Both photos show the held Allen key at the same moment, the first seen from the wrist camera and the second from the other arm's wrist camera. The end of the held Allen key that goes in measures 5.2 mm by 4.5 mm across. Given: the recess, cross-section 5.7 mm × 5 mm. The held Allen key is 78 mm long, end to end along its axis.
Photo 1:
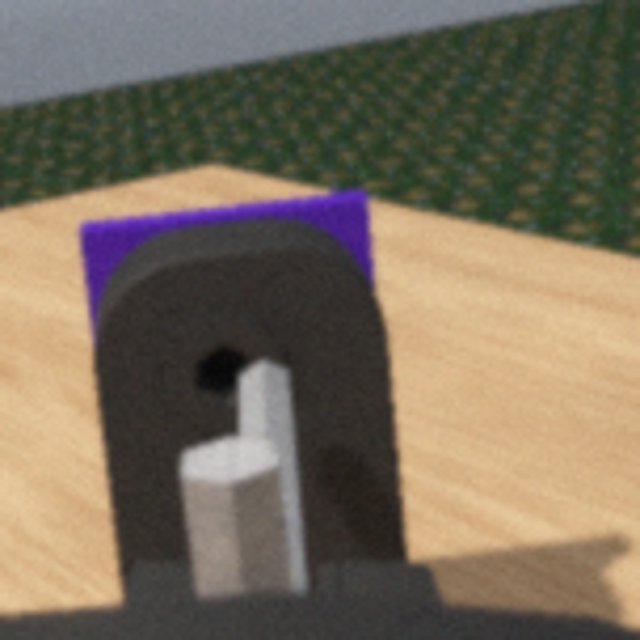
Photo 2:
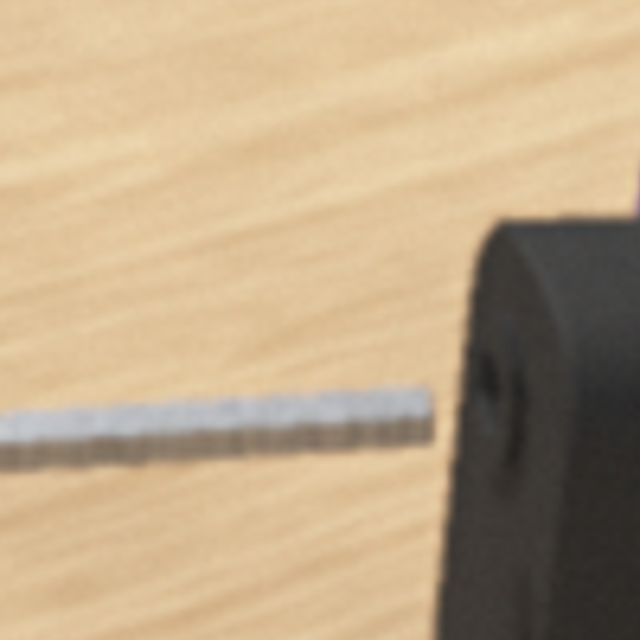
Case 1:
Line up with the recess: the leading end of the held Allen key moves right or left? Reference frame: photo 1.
left

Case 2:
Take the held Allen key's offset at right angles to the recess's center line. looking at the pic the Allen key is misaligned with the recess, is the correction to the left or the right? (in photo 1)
to the left

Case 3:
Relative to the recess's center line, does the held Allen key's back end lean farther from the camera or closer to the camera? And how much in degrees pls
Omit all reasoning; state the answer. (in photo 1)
farther, 3 degrees
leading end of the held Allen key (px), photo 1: [265, 384]
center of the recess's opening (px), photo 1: [224, 374]
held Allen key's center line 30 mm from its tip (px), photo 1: [272, 530]
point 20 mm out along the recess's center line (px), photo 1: [235, 446]
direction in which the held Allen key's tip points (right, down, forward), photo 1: [-0.03, -0.25, 0.97]
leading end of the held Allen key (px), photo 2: [429, 416]
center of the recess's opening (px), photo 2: [488, 393]
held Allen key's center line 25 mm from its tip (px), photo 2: [83, 438]
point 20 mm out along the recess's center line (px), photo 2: [217, 403]
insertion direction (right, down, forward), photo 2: [1.00, -0.04, 0.02]
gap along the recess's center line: 5.2 mm
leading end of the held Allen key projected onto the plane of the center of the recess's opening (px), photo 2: [501, 413]
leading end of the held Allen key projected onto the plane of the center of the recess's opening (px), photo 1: [261, 368]
